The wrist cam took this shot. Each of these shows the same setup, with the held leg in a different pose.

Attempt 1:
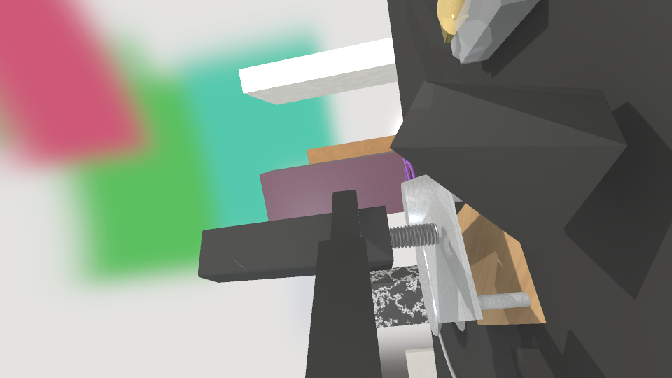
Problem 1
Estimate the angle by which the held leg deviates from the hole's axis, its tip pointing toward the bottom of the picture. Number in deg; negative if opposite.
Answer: 0

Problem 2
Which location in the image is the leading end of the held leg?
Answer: (436, 233)

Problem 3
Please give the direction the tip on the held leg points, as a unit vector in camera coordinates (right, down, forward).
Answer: [0.99, -0.12, -0.07]

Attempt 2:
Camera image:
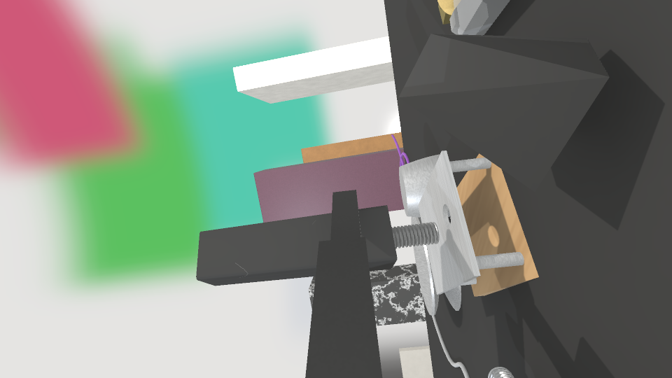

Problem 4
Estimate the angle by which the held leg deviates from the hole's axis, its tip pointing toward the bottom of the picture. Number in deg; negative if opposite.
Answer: -1

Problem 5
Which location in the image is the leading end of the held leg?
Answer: (435, 232)

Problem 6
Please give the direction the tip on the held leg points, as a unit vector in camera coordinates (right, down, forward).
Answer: [0.99, -0.12, 0.00]

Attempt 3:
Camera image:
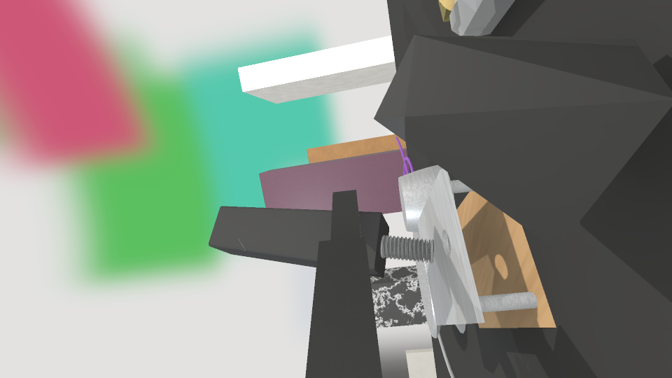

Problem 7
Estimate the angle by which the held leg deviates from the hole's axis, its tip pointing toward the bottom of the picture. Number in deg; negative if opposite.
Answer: 11

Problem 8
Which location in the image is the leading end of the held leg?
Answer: (433, 251)

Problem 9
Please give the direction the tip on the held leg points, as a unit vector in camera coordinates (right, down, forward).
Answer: [0.94, 0.04, -0.34]

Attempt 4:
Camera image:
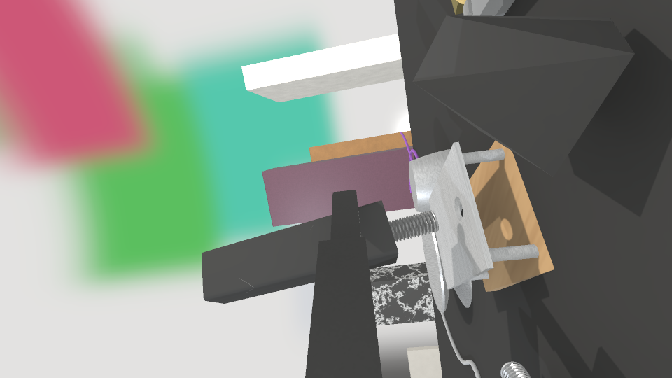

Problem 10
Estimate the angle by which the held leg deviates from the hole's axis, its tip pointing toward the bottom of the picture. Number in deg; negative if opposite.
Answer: -9

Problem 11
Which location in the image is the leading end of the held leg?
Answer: (434, 220)

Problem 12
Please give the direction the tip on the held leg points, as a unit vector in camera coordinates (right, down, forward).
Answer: [0.97, -0.26, -0.02]

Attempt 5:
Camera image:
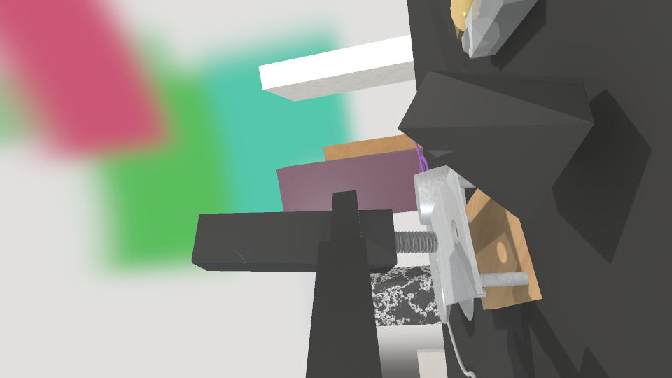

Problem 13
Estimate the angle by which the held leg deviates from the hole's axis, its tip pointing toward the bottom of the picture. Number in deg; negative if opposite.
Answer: 3

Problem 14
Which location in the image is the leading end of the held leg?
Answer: (434, 242)

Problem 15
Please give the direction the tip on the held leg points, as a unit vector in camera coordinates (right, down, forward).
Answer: [1.00, 0.00, 0.06]

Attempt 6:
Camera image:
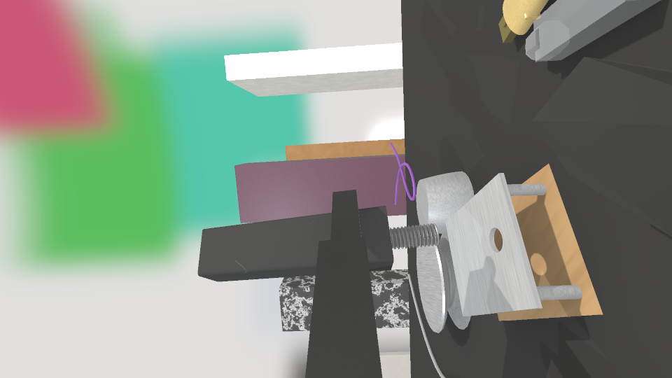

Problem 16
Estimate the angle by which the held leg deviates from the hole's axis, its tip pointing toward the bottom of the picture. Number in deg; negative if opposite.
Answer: -4

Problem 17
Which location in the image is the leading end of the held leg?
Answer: (436, 234)

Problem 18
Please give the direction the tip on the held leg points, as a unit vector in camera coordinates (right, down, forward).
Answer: [0.99, -0.11, -0.07]

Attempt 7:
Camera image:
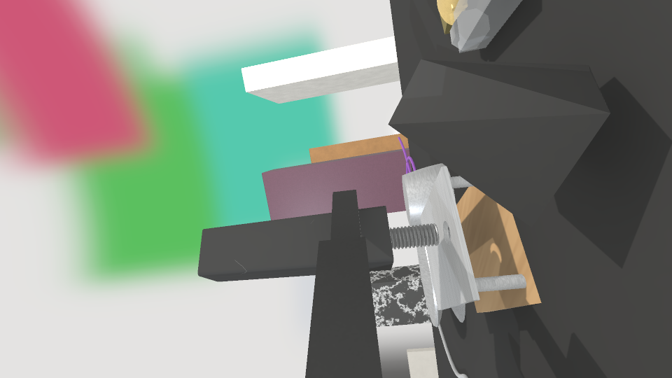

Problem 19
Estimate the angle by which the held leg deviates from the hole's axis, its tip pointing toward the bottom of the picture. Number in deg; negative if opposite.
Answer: 0

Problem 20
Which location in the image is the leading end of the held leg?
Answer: (436, 234)

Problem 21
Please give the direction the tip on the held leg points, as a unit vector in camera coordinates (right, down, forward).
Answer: [0.99, -0.11, -0.07]

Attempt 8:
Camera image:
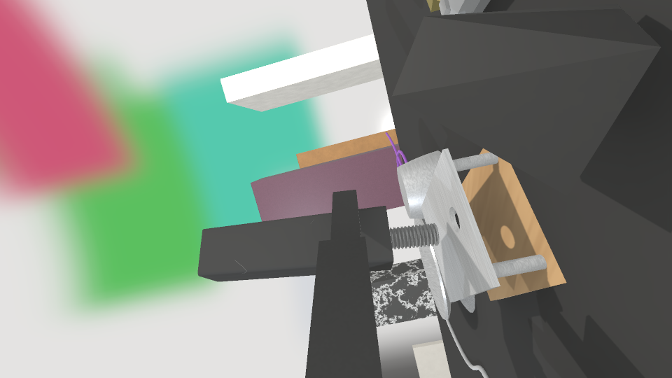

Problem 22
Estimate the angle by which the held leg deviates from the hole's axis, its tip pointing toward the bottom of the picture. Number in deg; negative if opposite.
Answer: 6

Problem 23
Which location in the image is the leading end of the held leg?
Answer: (436, 234)

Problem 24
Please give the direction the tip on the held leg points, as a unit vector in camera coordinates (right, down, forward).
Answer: [0.99, -0.11, -0.07]
